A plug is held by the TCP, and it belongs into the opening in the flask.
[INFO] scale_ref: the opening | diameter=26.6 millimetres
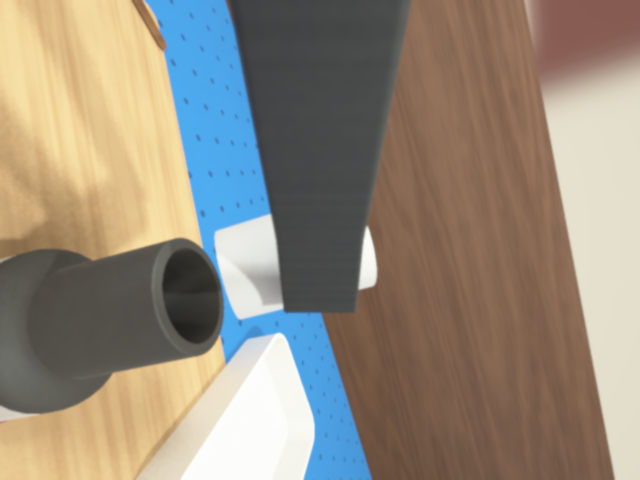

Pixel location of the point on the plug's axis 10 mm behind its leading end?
(266, 264)
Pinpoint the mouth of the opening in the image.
(194, 294)
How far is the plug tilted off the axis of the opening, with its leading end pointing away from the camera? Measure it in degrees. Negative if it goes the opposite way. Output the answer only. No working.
-18
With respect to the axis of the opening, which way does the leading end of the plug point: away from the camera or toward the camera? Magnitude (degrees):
toward, 18°
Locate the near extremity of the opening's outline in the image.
(163, 302)
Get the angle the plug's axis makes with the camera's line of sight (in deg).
82°
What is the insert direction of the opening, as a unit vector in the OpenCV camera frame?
[-0.95, 0.24, 0.19]
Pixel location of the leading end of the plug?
(229, 274)
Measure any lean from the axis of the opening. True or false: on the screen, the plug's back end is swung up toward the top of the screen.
True
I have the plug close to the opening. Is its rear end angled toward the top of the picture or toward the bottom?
Top
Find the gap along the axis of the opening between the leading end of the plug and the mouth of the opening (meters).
0.0126 m
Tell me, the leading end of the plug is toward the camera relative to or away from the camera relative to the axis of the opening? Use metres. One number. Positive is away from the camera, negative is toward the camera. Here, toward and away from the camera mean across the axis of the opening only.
-0.0025
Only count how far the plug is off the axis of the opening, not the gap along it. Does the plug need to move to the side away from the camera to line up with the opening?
Yes
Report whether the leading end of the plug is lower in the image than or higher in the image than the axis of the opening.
higher
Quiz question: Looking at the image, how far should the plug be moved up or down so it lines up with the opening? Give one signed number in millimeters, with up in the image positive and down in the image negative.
-3.0 mm
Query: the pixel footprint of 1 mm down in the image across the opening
3.6
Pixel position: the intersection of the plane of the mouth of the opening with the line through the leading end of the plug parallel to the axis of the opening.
(187, 285)
